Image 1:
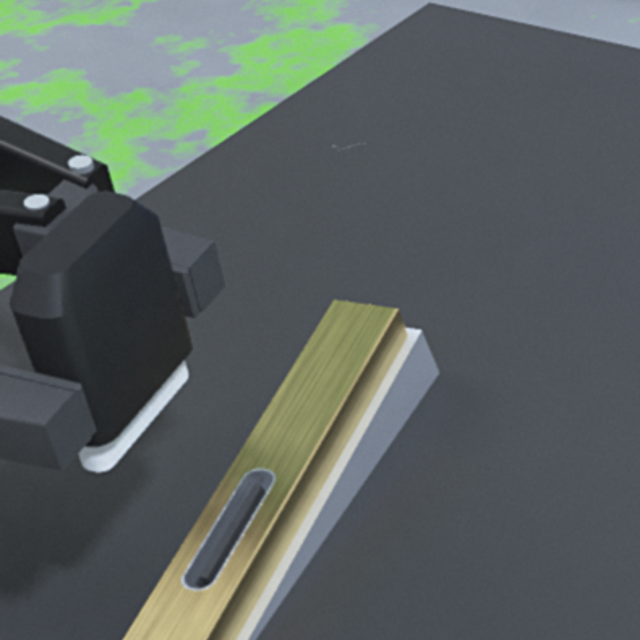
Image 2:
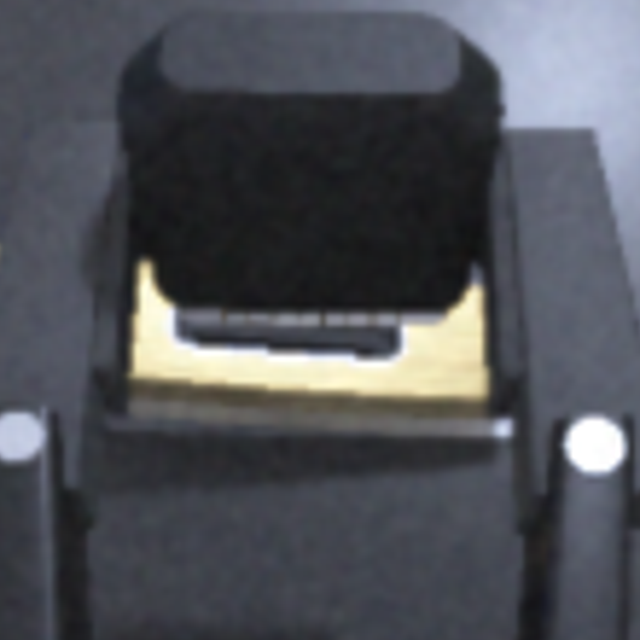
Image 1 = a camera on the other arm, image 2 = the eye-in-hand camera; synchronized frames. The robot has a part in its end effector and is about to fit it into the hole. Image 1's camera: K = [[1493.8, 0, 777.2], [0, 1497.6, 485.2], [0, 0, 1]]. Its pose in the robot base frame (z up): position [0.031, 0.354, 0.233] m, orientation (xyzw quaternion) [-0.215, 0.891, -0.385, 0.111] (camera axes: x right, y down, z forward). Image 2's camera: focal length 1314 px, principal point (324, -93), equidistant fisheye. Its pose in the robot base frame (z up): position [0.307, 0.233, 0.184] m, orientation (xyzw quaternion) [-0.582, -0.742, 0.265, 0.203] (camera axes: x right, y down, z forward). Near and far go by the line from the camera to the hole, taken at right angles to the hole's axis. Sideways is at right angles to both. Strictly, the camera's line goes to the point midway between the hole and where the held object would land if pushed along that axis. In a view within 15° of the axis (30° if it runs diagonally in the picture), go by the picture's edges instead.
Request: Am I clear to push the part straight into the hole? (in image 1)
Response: No. Tilt the part's back end 10 degrees to the left, pivoting on its leading end. Move the part 4.5 mm to the right and 6.9 mm toward the viewer. Then push it straight in.
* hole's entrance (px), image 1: (229, 527)
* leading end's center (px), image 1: (137, 418)
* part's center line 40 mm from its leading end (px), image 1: (84, 253)
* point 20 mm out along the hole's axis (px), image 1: (194, 467)
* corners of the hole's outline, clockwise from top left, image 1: (250, 468), (277, 473), (208, 590), (178, 585)
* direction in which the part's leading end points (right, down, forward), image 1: [-0.07, 0.70, 0.71]
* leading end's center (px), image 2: (311, 301)
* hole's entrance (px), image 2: (288, 331)
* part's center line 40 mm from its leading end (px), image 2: (310, 84)
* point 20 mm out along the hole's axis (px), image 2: (307, 276)
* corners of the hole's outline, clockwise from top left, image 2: (173, 298), (403, 316), (403, 362), (169, 345)
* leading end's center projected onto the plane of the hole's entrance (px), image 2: (278, 387)
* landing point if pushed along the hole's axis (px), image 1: (198, 518)

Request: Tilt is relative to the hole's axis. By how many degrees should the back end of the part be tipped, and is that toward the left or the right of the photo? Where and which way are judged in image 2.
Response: 9°, toward the right.

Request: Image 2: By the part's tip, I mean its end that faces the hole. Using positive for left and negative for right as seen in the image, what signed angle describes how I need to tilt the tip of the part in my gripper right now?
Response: 9°
